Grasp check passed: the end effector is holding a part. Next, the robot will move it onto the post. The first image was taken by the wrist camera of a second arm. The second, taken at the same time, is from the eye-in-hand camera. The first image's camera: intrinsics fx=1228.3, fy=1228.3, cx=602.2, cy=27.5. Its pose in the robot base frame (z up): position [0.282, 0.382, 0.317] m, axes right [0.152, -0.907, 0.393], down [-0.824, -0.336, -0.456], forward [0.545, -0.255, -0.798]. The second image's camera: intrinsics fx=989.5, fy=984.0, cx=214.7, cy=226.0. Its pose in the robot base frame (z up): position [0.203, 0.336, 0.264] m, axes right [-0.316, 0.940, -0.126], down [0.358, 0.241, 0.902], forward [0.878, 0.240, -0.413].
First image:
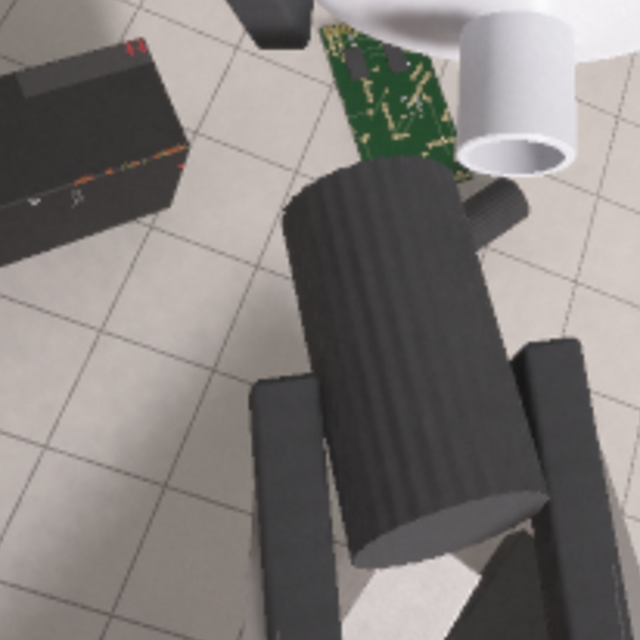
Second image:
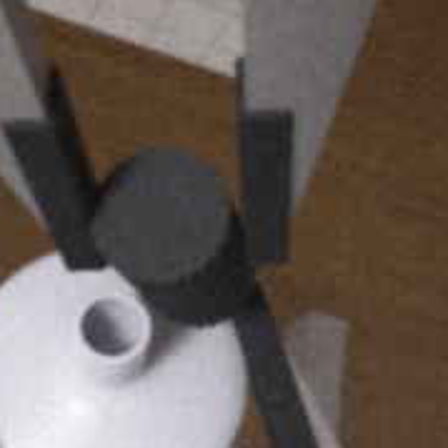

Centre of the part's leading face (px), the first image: x=369, y=202
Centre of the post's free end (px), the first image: x=515, y=157
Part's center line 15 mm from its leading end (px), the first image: x=409, y=359
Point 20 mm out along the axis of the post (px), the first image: x=510, y=392
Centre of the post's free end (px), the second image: x=112, y=326
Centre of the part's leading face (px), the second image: x=200, y=273
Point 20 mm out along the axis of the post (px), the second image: x=118, y=266
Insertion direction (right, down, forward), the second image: [-0.13, 0.44, 0.89]
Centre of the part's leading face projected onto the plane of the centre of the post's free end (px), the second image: x=198, y=280
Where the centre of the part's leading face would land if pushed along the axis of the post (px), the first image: x=371, y=174
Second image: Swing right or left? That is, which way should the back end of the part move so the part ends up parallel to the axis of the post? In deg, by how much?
13 degrees right
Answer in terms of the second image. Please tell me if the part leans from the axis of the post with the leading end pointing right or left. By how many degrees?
13 degrees right
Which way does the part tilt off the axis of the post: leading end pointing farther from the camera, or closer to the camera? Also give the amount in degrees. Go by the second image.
13 degrees farther
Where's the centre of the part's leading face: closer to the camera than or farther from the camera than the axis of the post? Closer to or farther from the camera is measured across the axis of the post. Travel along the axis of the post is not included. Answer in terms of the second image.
Farther
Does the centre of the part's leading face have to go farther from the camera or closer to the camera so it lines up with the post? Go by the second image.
Closer
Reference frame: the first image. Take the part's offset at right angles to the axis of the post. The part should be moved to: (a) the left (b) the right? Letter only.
b
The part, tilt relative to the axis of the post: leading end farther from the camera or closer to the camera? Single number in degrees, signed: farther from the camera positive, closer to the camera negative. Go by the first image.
9
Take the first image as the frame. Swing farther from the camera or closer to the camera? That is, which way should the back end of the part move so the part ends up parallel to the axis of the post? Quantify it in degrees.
9 degrees farther
